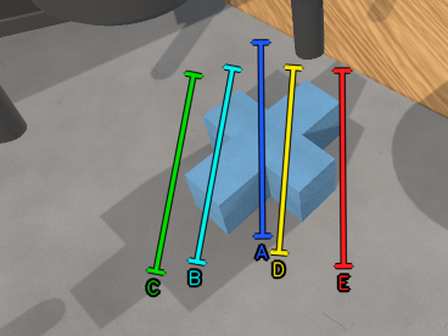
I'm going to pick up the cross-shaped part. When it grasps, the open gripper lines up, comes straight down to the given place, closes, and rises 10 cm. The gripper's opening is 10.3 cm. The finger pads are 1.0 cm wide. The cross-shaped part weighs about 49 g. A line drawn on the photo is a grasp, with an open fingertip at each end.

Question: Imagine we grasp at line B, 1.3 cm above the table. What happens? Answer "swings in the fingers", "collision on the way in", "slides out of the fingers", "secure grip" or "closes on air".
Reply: slides out of the fingers
